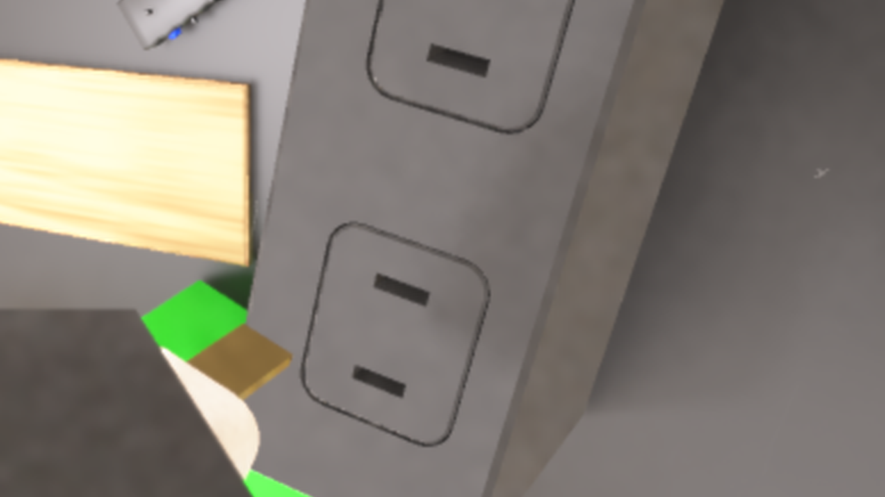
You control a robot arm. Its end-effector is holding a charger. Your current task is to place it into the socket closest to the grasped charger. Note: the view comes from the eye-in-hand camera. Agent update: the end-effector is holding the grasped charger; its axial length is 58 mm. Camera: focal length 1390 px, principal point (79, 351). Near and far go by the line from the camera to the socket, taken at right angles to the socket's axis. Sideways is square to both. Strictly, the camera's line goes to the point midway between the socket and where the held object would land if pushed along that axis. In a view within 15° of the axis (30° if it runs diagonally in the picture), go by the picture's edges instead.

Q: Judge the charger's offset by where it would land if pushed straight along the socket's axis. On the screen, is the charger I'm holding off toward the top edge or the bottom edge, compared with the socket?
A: top
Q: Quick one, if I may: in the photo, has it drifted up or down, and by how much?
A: Up, 5.7 mm
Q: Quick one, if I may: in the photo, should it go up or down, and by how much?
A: Down, 5.7 mm
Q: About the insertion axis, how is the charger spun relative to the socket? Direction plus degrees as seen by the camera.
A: CW 10°
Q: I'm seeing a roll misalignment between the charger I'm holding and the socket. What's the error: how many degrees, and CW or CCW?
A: 10° CW
